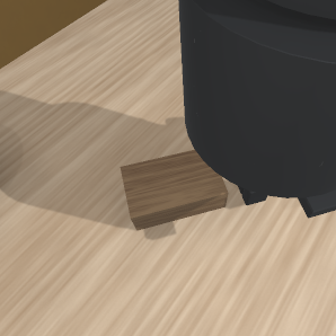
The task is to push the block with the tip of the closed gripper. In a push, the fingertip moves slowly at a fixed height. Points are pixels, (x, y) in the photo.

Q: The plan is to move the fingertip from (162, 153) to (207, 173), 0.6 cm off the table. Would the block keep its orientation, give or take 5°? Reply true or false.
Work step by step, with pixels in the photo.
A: In the photo, it goes mostly right.
The center of mass is at (174, 187).
The push's line passes above the center of mass.
Pushing right, above the center of mass, turns it clockwise.
Answer: false
